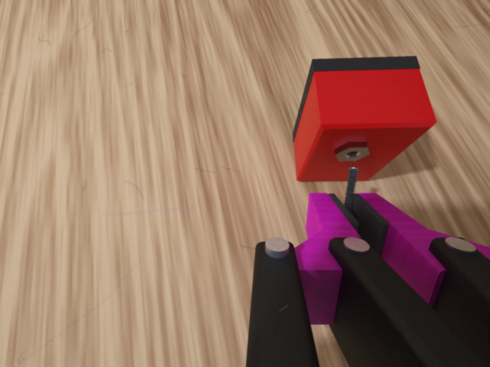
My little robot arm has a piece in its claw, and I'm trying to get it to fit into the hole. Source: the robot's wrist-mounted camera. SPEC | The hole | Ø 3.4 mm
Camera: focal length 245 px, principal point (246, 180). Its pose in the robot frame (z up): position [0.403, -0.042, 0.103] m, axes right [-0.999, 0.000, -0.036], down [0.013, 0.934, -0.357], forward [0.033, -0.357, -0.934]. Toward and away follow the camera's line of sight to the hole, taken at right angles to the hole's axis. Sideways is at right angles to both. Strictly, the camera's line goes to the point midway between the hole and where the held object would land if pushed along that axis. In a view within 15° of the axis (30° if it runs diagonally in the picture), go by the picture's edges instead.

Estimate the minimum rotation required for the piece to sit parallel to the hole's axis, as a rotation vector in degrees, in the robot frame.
[18, 0, 11]
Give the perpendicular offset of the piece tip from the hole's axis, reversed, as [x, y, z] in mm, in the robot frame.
[-0.1, 0.0, 0.2]
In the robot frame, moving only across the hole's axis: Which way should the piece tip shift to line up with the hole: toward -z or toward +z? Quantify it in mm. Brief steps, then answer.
Move to the right ≈ 0.2 mm, along [-0.92, 0.00, 0.40]
Move away from the viewer ≈ -0.1 mm, along [-0.40, 0.00, -0.92]
z: 0.2 × 0.4 + -0.1 × -0.92 = 0.2 mm
Answer: +z, 0.2 mm
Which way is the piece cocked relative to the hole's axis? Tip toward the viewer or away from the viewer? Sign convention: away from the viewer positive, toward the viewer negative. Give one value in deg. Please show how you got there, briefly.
If it were straight, the piece would be seen about 68° from end-on
It's seen about 81° from end-on
Its rear end leans 81 - 68 = 13° away from the viewer, so its tip points toward the viewer
Answer: -13
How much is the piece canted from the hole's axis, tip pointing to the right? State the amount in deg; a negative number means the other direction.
18
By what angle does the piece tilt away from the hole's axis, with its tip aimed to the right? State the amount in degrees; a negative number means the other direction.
18
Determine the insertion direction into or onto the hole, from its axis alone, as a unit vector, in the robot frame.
[0.00, -1.00, 0.00]
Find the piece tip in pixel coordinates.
(354, 168)
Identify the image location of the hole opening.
(352, 154)
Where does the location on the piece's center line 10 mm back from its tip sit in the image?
(348, 199)
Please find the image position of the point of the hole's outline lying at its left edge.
(346, 155)
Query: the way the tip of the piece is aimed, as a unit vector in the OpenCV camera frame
[0.18, -0.98, 0.04]
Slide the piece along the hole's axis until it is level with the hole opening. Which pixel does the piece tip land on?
(351, 154)
